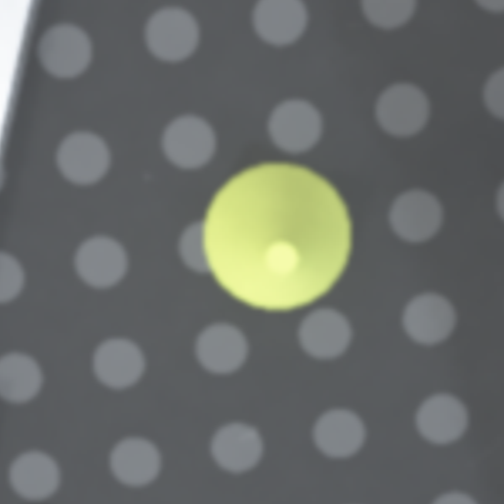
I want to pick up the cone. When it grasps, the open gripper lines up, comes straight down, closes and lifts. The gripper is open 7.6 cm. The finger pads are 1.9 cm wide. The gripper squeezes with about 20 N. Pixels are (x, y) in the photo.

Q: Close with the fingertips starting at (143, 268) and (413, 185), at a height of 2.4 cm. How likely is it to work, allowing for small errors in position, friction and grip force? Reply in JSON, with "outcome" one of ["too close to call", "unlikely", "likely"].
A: {"outcome": "too close to call"}
